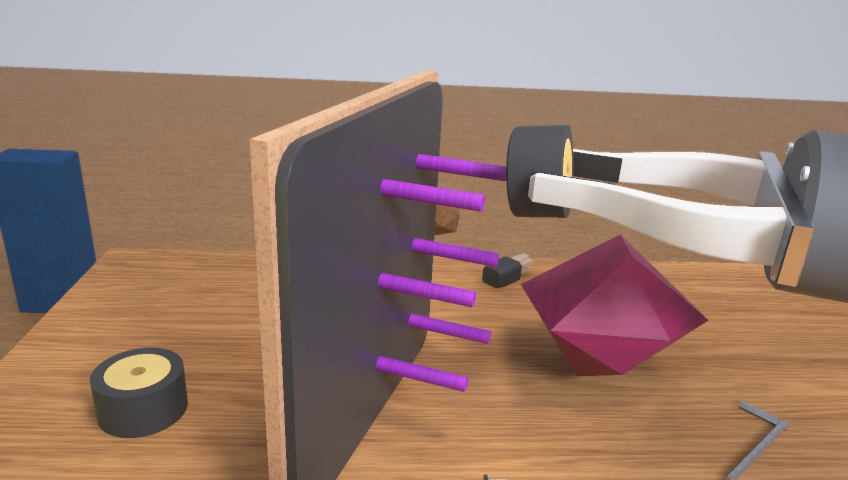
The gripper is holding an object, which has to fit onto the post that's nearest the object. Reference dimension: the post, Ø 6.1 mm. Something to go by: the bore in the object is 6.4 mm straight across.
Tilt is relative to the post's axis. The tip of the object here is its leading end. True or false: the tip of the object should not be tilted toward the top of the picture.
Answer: False
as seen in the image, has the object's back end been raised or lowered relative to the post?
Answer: it's been raised.
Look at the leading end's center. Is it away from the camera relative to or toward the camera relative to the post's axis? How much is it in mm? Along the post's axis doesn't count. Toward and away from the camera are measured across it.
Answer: Hard to tell from this view: probably between 4 mm toward and 6 mm away. I'd look again from closer, or from another side.
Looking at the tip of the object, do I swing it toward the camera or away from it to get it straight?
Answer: Toward
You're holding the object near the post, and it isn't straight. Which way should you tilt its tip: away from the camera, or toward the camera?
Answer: toward
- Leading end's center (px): (515, 171)
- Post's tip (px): (506, 174)
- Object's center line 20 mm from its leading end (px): (566, 171)
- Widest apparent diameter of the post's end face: 15 px
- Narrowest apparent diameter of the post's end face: 3 px
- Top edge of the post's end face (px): (507, 166)
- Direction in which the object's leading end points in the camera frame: [-0.94, -0.03, 0.34]
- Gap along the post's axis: 4 mm
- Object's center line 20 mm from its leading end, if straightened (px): (565, 179)
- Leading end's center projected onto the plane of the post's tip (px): (506, 170)
